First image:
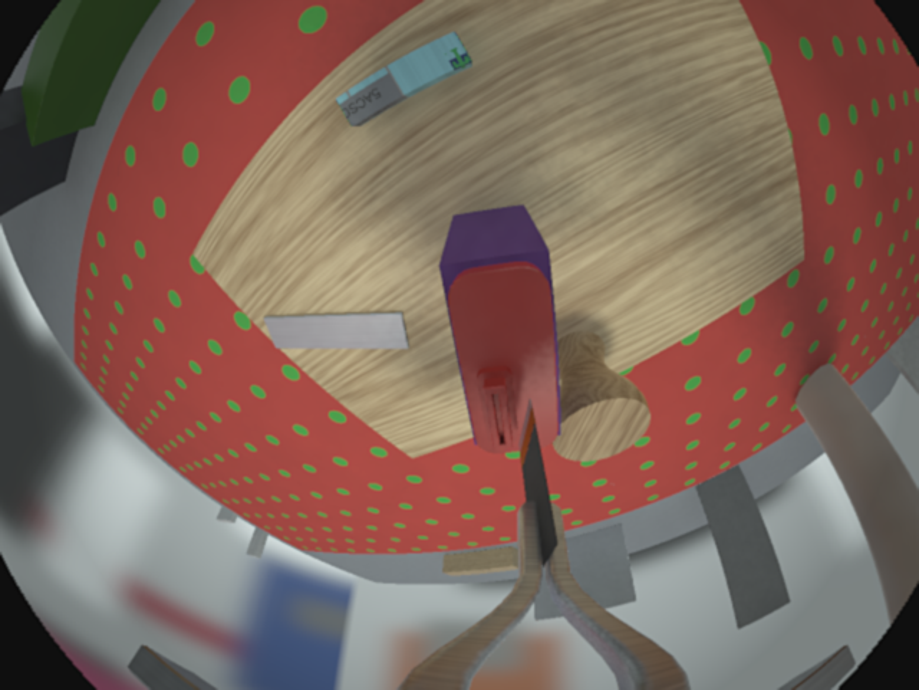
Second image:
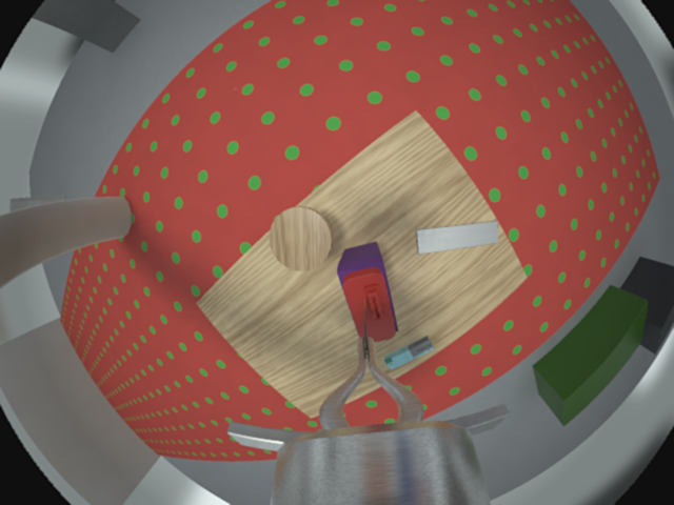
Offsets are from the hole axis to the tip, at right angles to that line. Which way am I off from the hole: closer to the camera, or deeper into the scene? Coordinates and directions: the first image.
Deeper into the scene.

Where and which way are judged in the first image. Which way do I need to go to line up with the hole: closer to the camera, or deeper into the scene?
Closer to the camera.

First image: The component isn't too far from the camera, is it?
Yes, it is.

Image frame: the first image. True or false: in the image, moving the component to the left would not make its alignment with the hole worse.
True

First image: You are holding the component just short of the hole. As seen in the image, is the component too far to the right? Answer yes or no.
Yes

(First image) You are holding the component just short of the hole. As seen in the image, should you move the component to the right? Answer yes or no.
No

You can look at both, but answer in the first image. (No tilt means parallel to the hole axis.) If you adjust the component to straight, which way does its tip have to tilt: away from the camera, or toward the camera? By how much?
Away from the camera, 3 degrees

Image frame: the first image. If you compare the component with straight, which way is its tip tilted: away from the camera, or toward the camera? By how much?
Toward the camera, 3 degrees

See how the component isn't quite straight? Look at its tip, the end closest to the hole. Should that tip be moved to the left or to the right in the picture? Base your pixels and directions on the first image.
Right

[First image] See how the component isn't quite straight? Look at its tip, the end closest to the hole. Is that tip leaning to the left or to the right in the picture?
Left

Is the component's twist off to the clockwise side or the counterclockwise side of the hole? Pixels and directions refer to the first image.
clockwise

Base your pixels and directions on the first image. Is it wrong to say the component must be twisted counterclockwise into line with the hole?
No
